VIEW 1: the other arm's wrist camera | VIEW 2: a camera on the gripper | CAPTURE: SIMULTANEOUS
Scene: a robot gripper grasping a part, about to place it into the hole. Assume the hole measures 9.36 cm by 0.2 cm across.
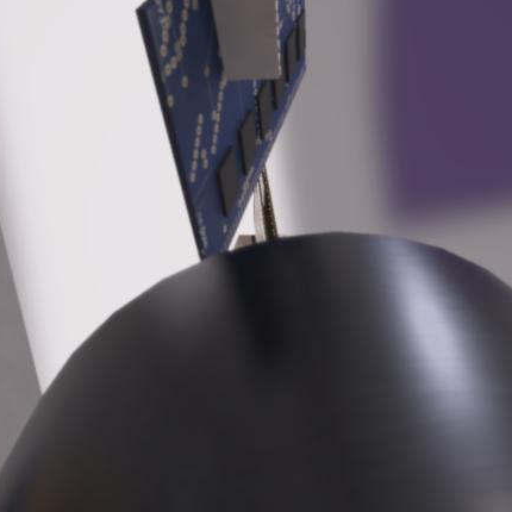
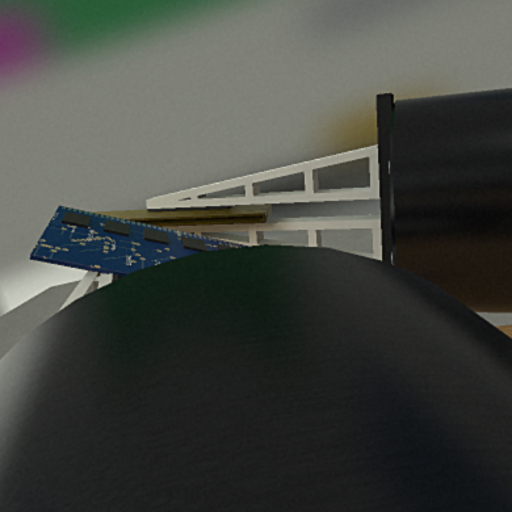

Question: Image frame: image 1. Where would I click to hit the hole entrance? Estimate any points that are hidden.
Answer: [266, 203]
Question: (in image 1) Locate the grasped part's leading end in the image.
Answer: [267, 153]
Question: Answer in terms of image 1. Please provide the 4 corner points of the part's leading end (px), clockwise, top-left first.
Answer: [299, 74], [304, 74], [216, 278], [209, 276]
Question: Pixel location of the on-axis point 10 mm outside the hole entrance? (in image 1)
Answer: [266, 174]
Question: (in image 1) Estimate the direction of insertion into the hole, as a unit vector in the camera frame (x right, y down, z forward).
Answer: [-0.05, 0.90, 0.44]
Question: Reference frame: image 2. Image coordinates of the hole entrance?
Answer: [155, 222]
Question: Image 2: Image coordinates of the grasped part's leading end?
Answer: [180, 233]
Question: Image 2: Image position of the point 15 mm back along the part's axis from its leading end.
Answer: [183, 244]
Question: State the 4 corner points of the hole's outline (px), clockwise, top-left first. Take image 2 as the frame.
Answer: [60, 223], [257, 215], [257, 220], [61, 228]
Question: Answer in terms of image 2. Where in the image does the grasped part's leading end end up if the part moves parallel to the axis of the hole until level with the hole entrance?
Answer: [194, 223]
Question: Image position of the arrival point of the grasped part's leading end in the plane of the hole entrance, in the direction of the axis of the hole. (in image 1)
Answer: [265, 226]
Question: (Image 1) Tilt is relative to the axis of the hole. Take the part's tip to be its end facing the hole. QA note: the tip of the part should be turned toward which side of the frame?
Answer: Left
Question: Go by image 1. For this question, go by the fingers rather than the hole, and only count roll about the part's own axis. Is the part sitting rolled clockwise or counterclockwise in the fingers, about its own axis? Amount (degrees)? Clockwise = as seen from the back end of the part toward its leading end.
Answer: 14.2° clockwise
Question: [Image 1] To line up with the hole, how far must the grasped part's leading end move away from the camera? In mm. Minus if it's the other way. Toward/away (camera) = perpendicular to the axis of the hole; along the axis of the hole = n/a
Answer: 17
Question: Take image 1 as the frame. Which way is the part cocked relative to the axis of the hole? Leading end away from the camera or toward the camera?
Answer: Away
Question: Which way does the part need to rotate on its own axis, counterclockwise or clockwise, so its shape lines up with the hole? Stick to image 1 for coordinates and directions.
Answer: Counterclockwise
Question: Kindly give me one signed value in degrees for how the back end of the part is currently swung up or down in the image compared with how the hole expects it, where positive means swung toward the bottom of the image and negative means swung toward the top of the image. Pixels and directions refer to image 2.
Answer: +5.0°
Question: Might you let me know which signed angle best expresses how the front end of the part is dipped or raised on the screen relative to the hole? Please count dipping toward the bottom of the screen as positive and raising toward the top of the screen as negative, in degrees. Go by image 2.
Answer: -5.0°
